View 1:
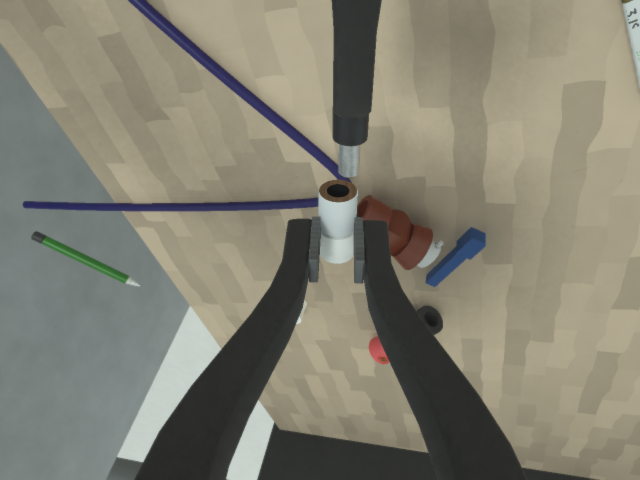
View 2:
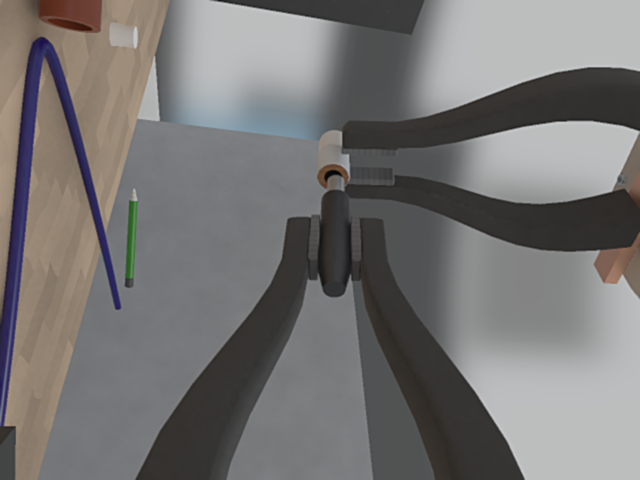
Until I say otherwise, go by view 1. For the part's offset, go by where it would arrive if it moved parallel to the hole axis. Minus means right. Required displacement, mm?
2.7 mm
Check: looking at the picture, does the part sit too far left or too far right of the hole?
Too far right
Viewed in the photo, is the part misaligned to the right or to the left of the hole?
Right
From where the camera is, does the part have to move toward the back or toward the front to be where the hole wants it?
back
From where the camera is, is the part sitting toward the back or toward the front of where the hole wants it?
front
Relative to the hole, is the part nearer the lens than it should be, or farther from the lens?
Nearer
